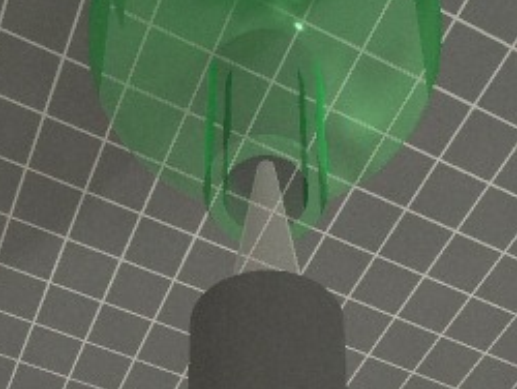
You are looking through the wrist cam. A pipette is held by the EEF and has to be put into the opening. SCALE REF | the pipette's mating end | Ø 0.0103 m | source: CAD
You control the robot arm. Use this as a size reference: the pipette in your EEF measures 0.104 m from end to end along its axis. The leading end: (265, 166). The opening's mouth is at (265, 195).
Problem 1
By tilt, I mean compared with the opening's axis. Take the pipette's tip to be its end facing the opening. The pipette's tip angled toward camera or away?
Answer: toward
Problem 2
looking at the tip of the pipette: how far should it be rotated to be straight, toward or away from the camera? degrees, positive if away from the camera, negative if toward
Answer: +9°
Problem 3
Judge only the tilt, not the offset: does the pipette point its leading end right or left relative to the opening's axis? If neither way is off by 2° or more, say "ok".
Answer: ok
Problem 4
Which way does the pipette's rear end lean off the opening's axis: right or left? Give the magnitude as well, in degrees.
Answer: 0°
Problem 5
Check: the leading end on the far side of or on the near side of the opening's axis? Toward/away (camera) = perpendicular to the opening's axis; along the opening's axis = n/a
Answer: Near side
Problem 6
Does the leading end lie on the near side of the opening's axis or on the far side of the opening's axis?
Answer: Near side
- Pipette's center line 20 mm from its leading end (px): (266, 291)
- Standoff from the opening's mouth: 5 mm
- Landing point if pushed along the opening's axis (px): (265, 142)
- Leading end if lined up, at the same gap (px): (265, 219)
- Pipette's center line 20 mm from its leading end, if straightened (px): (266, 270)
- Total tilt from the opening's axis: 9°
